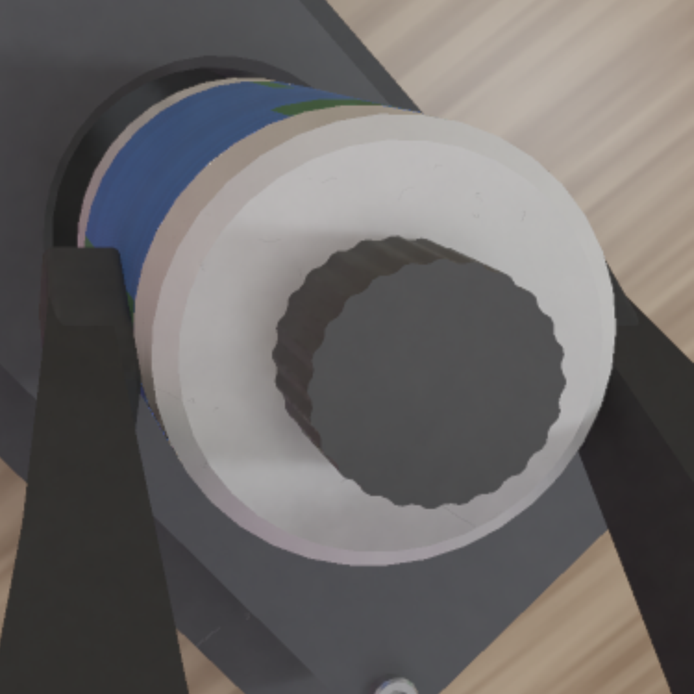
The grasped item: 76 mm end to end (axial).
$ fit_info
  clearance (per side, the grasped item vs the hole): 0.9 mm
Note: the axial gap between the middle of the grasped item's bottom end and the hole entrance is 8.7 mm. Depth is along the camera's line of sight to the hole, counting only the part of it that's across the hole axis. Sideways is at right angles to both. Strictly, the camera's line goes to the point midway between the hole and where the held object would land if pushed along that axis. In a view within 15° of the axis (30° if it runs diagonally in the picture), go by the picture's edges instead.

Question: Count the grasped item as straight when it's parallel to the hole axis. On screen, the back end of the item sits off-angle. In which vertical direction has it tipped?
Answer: Down

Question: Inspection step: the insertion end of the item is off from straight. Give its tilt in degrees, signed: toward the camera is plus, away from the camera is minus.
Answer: -8°

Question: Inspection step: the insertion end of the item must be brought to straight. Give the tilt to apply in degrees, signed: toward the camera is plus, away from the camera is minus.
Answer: 8°

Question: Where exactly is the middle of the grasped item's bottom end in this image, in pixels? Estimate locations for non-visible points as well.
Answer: [235, 238]

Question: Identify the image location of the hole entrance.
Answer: [210, 229]

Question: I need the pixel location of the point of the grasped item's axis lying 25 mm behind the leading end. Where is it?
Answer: [281, 272]

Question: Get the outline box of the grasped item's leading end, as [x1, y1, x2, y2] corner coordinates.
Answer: [92, 94, 378, 376]

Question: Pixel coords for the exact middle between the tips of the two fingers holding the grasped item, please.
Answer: [314, 282]

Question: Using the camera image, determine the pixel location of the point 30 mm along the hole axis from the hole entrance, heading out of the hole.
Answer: [300, 265]

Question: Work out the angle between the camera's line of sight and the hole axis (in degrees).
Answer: 21

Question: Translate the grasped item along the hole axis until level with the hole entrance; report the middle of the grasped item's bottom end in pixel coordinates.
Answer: [211, 228]

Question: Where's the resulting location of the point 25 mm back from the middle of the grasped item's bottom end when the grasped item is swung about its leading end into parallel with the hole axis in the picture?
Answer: [314, 269]

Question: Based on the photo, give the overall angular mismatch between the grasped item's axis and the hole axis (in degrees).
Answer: 9
